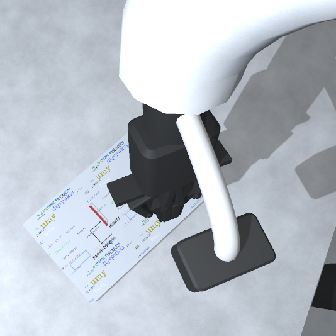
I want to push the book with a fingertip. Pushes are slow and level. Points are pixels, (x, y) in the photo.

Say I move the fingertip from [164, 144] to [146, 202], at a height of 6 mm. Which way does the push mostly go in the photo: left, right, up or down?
down

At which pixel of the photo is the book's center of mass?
[113, 213]

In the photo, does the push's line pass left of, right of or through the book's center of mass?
Right of it

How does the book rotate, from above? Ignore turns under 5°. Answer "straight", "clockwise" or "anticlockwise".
clockwise
